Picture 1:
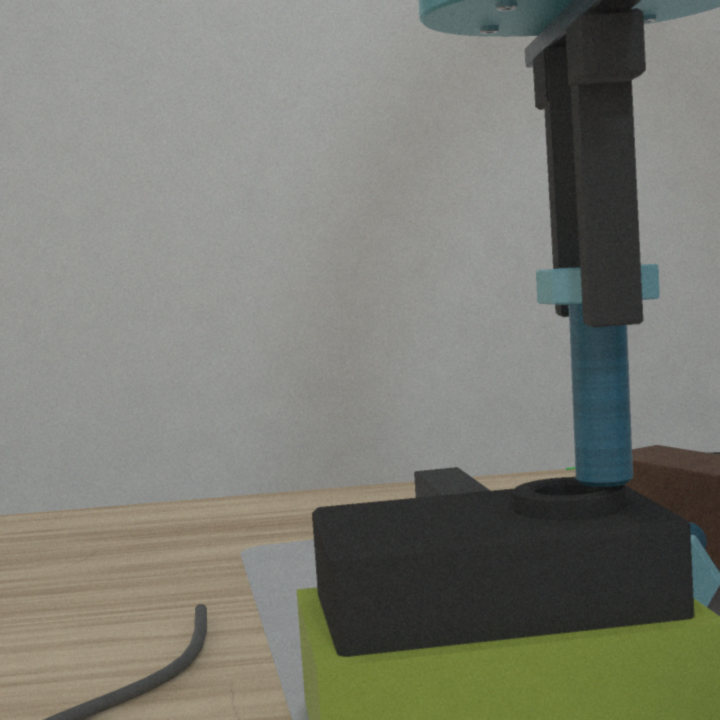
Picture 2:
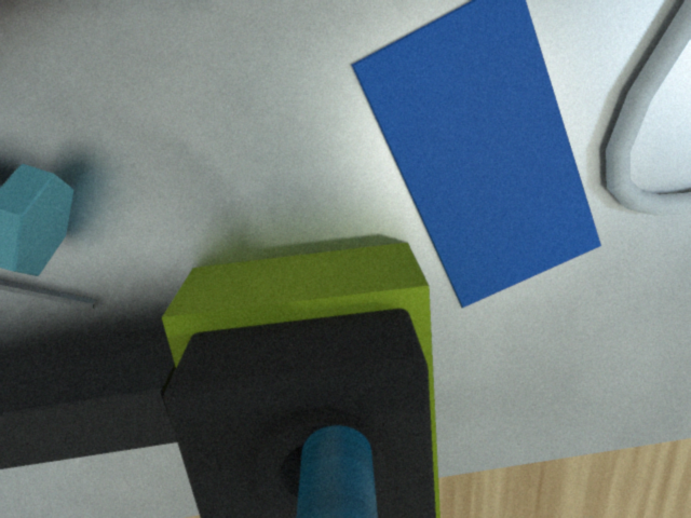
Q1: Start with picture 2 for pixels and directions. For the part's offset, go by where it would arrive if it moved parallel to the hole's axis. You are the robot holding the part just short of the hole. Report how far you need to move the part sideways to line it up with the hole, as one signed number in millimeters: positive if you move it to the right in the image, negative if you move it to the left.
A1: -3.5 mm
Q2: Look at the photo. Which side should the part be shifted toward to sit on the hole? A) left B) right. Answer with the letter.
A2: A
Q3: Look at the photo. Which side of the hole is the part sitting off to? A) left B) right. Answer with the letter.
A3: B
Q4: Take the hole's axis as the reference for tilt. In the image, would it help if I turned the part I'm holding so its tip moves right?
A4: No
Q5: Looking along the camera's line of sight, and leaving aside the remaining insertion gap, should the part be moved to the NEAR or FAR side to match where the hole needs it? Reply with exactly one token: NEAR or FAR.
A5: FAR
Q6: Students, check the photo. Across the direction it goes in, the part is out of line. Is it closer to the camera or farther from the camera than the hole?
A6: Closer
